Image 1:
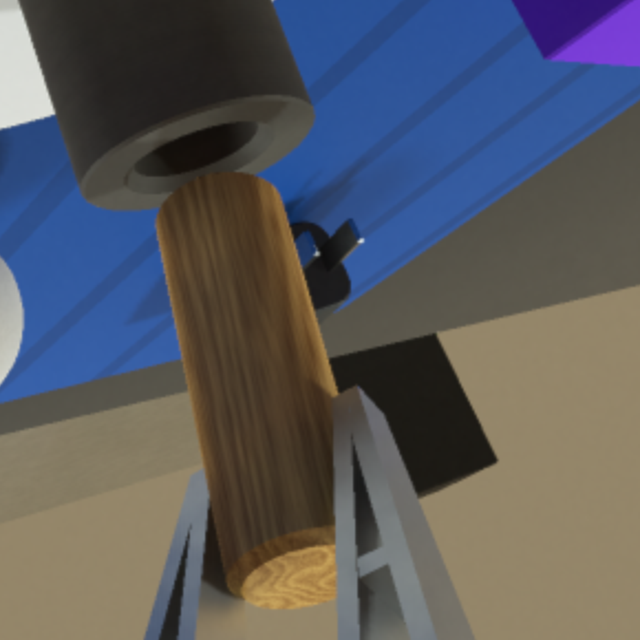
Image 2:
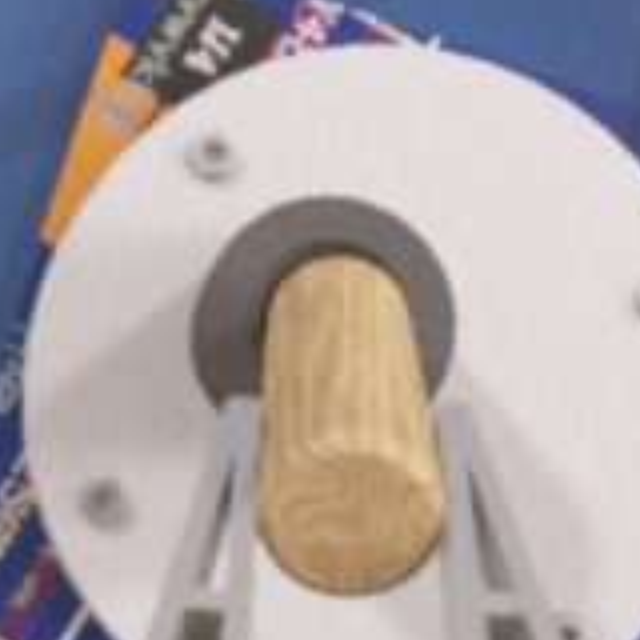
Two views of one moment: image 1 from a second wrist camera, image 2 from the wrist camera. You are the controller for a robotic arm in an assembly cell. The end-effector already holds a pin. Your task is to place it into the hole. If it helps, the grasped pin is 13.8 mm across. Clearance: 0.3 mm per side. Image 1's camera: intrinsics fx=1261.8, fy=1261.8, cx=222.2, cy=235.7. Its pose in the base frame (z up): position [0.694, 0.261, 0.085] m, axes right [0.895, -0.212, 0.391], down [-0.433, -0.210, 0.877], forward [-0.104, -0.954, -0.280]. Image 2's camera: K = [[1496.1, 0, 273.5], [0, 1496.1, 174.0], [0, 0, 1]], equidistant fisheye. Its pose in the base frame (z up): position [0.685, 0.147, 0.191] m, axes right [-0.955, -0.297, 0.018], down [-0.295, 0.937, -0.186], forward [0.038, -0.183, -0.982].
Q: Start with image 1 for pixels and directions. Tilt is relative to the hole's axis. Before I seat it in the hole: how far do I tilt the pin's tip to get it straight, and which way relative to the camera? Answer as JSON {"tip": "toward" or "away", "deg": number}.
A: {"tip": "toward", "deg": 24}

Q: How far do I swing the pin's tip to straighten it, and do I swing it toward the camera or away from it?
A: 24°, toward the camera

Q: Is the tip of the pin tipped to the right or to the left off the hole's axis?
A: Right
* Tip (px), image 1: (217, 209)
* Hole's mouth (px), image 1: (200, 159)
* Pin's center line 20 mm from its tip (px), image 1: (254, 360)
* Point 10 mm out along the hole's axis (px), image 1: (229, 242)
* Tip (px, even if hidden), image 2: (337, 320)
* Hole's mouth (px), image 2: (329, 323)
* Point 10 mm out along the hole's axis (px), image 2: (343, 316)
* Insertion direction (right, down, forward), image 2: [-0.09, 0.16, 0.98]
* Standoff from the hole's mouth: 6.1 mm
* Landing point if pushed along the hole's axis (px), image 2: (329, 324)
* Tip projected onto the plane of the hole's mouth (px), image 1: (199, 158)
